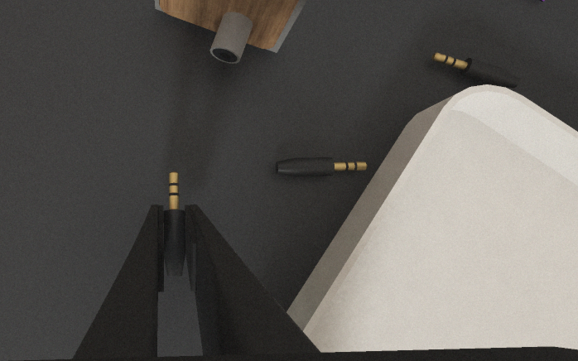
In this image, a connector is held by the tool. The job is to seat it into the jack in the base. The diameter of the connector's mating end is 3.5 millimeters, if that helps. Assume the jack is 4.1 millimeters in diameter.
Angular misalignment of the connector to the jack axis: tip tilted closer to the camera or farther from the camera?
Farther
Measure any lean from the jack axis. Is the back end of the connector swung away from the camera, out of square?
No
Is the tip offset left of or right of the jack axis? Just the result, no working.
Left
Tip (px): (173, 172)
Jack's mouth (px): (224, 55)
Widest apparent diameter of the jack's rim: 11 px
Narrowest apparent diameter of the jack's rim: 5 px
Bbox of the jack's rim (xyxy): [219, 52, 229, 58]
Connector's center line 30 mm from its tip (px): (174, 258)
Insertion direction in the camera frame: [0.35, -0.92, 0.19]
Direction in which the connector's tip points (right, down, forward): [-0.02, -0.95, 0.30]
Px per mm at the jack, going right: 2.6
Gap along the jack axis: 49 mm
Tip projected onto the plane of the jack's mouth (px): (219, 53)
